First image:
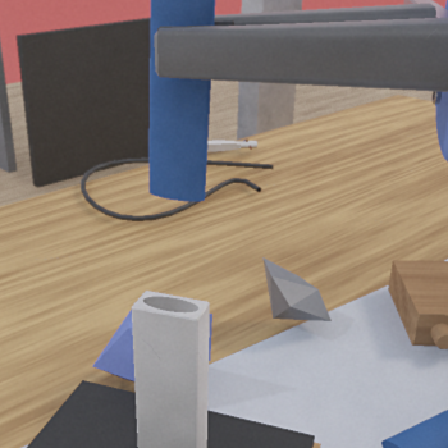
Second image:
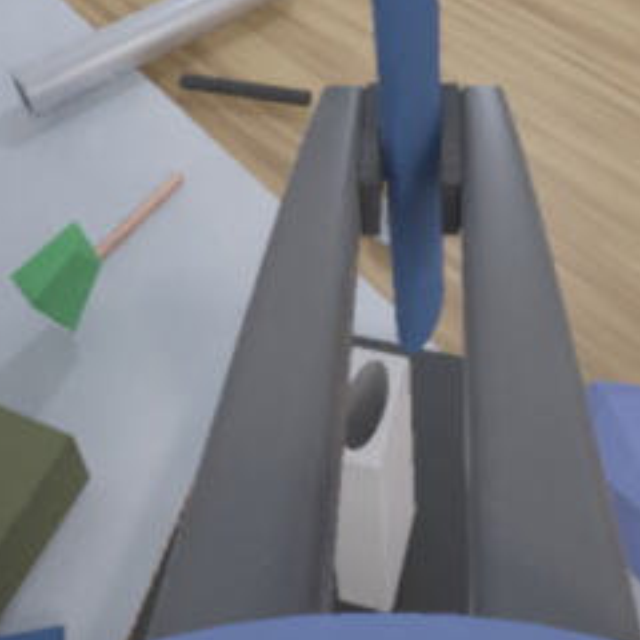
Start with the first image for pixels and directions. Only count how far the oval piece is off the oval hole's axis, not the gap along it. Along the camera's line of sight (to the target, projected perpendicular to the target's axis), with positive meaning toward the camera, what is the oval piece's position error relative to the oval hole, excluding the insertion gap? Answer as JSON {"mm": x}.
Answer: {"mm": -10}
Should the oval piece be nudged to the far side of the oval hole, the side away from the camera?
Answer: No
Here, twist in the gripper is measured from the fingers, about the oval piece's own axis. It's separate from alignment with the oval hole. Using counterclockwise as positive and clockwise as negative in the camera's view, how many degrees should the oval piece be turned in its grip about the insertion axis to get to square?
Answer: +11°
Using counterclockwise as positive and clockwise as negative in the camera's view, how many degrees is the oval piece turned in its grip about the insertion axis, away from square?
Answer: -11°
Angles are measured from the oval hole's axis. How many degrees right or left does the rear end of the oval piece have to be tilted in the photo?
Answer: 2° left.
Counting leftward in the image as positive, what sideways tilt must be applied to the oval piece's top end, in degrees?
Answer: 2°
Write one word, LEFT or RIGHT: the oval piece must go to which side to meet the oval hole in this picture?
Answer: LEFT
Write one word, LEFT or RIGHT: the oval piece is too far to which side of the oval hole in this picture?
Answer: RIGHT
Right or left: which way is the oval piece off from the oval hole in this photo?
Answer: It's off to the right.
